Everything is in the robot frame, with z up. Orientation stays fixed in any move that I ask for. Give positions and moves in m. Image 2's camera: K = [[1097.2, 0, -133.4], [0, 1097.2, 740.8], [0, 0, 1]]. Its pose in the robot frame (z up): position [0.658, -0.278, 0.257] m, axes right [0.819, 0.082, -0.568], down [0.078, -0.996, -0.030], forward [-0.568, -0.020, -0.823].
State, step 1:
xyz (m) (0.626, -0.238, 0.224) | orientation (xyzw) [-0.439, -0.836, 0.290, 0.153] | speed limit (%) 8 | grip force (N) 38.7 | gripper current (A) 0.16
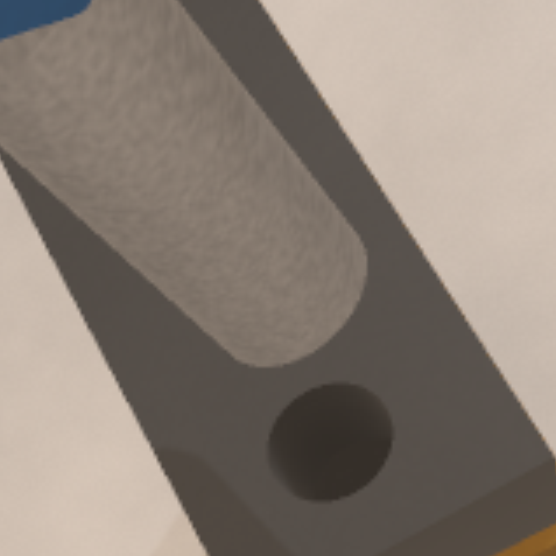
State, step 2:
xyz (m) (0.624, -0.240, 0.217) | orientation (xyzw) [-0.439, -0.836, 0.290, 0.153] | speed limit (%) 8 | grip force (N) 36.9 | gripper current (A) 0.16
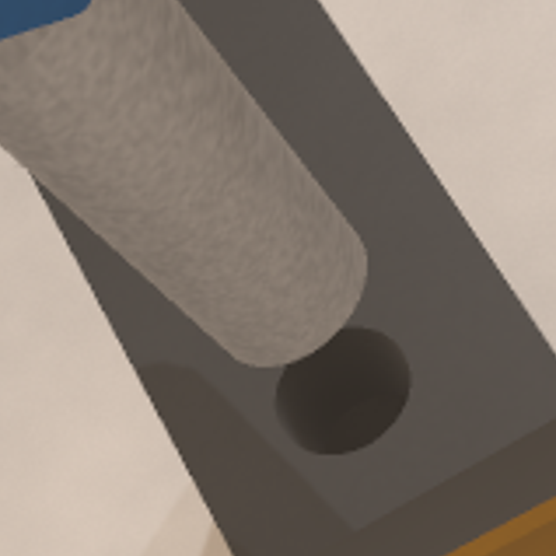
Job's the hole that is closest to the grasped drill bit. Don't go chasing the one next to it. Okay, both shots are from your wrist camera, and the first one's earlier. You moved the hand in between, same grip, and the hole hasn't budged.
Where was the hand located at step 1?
(0.626, -0.238, 0.224)

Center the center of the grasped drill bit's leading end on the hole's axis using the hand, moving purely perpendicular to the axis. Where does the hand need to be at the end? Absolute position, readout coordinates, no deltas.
(0.623, -0.241, 0.217)

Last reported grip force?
36.9 N

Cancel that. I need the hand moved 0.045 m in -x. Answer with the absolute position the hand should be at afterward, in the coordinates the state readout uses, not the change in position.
(0.579, -0.240, 0.217)
